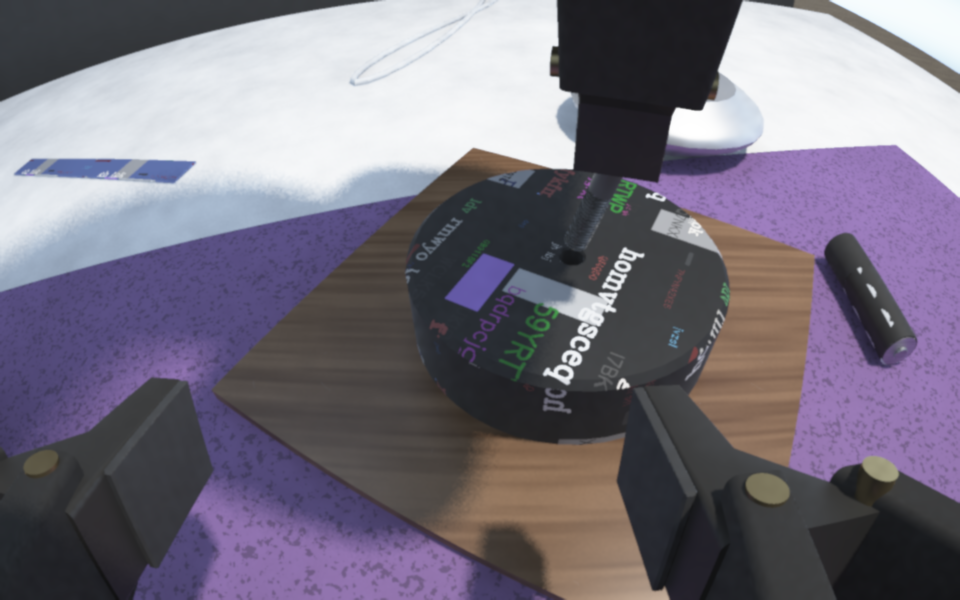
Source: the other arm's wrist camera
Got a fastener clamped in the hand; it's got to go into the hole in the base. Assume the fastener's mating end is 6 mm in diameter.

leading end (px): [575, 242]
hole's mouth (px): [571, 256]
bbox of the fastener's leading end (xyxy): [564, 233, 586, 251]
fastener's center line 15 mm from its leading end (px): [596, 199]
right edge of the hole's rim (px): [584, 257]
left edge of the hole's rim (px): [559, 254]
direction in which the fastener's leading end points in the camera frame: [-0.19, 0.56, 0.81]
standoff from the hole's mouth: 4.9 mm
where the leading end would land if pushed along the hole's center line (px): [573, 257]
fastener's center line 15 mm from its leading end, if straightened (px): [581, 190]
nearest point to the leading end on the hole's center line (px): [573, 240]
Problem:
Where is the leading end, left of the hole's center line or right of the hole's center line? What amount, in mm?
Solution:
0.5 mm right
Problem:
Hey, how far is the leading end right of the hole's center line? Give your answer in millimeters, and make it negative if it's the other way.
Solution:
0.5
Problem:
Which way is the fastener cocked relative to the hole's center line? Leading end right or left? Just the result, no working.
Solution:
left
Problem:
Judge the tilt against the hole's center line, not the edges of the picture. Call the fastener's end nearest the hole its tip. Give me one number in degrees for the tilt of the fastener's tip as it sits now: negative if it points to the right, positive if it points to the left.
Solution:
+14.1°
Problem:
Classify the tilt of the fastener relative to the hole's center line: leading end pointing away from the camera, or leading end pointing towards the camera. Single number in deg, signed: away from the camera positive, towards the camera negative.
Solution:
7.8
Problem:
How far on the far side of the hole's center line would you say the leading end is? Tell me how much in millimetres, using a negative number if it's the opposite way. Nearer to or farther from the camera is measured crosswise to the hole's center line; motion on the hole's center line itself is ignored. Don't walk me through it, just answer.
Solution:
-0.5
